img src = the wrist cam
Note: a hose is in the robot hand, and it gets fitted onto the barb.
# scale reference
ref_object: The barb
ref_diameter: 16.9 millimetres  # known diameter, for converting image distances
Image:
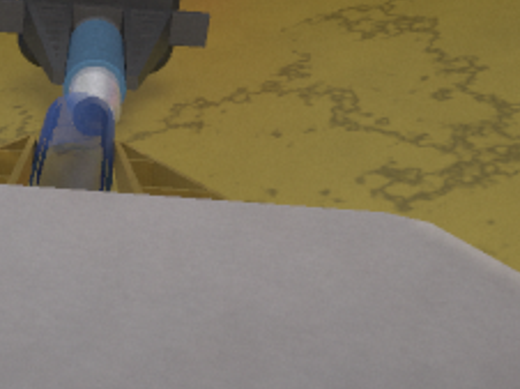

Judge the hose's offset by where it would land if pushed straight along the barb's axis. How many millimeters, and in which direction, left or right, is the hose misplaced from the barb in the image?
4.1 mm, left
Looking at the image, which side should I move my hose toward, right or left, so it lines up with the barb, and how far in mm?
Right, 4.1 mm
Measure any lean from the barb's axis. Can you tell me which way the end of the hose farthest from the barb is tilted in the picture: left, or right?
Left
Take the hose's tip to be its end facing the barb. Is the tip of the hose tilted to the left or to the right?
The tip is tilted to the right.
